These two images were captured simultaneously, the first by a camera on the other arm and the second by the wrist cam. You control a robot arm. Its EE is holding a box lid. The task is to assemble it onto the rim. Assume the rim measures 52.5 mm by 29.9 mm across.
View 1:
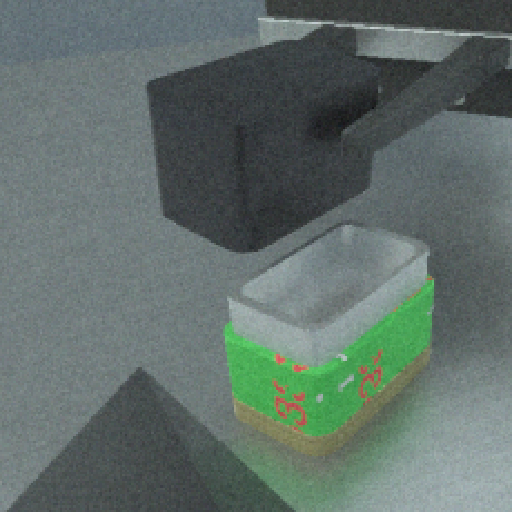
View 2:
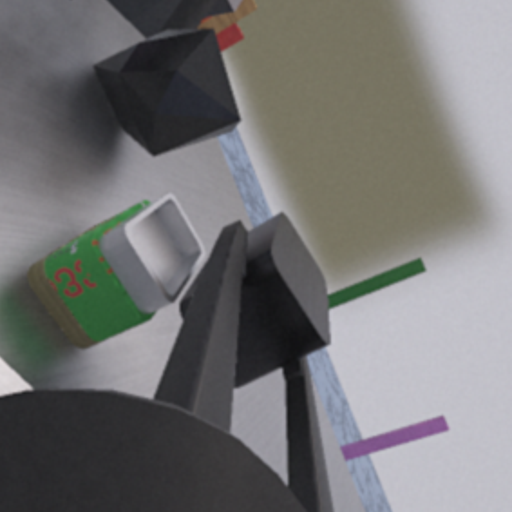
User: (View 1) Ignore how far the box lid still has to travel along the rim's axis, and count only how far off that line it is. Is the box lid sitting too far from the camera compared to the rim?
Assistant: Yes
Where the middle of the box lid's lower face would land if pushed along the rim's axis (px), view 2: [204, 320]
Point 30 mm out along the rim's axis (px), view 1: [330, 158]
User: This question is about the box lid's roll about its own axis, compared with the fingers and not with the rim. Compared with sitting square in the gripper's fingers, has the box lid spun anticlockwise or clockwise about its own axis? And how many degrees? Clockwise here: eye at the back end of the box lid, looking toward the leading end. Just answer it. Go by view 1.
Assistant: 12° clockwise
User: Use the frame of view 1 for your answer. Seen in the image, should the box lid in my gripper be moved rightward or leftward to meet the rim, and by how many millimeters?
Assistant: Rightward, 16 mm
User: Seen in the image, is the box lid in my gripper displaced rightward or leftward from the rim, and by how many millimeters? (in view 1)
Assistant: Leftward, 16 mm
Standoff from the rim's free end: 8 mm
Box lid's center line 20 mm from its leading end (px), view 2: [270, 287]
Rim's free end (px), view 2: [171, 242]
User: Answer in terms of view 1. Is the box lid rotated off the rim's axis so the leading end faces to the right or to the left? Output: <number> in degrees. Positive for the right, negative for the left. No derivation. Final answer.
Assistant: -4
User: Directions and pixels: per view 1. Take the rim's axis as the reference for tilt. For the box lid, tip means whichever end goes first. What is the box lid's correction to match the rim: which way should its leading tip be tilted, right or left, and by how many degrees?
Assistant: Right, 4 degrees
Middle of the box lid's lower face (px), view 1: [271, 196]
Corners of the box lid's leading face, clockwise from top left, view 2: [214, 248], [258, 314], [237, 398], [173, 310]
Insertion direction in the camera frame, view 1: [-0.01, 0.80, 0.60]
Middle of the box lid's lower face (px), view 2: [224, 312]
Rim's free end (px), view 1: [333, 268]
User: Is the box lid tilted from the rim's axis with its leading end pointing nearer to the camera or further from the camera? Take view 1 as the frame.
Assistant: Further
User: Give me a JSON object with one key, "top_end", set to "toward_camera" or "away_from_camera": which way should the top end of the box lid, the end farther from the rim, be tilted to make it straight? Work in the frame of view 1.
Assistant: {"top_end": "away_from_camera"}
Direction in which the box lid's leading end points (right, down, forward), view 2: [-0.84, 0.47, 0.28]
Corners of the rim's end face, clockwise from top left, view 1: [220, 294], [347, 217], [434, 245], [315, 335]
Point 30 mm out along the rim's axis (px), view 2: [242, 207]
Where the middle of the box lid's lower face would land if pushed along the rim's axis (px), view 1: [273, 223]
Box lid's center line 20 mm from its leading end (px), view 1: [270, 127]
